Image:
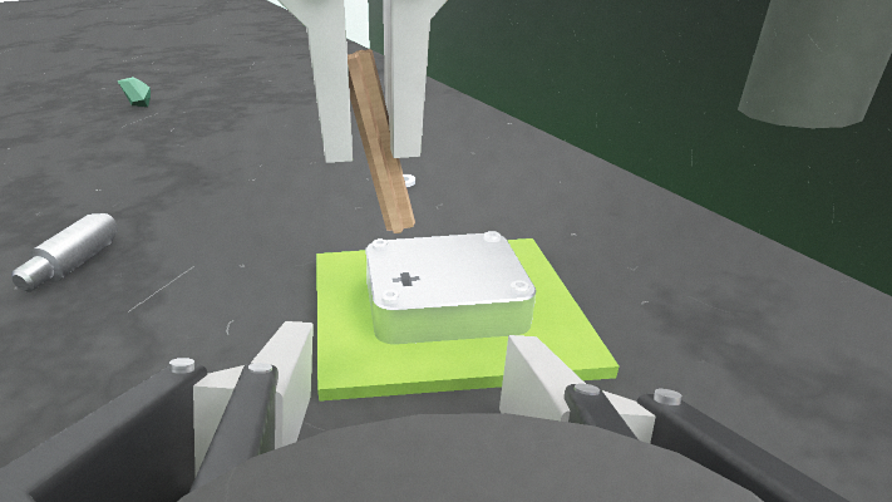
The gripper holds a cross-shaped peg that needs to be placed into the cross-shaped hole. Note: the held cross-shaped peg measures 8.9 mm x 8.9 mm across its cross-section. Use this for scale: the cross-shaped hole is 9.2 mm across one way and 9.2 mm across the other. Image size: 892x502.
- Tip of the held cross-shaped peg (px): [401, 227]
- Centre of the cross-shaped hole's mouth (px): [406, 278]
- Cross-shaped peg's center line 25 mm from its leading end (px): [381, 151]
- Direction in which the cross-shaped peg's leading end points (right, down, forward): [0.27, 0.83, 0.49]
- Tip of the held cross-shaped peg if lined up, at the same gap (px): [406, 227]
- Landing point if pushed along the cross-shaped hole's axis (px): [401, 279]
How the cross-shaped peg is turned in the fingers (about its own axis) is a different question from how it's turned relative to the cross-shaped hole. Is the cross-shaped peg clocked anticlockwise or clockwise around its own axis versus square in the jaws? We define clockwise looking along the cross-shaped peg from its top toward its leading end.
Clockwise
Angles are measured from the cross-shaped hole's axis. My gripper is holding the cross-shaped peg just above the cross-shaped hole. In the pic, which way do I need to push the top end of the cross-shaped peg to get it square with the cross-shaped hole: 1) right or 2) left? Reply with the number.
1
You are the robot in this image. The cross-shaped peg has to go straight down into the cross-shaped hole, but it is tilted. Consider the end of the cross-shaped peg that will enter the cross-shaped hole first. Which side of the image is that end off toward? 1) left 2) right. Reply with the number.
2
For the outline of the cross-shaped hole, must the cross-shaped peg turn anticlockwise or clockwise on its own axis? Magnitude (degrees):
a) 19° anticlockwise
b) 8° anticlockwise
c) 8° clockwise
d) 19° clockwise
a
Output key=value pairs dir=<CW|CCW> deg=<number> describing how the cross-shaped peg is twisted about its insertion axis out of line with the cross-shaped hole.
dir=CW deg=19
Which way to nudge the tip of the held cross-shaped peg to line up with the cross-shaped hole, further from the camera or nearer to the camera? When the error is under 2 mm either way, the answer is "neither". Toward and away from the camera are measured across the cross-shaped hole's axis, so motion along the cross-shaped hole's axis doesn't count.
neither
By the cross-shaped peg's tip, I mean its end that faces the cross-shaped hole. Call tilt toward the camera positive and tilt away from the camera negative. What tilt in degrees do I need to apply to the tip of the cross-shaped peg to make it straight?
-3°
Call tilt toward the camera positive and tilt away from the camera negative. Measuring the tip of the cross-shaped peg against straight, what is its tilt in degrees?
+3°
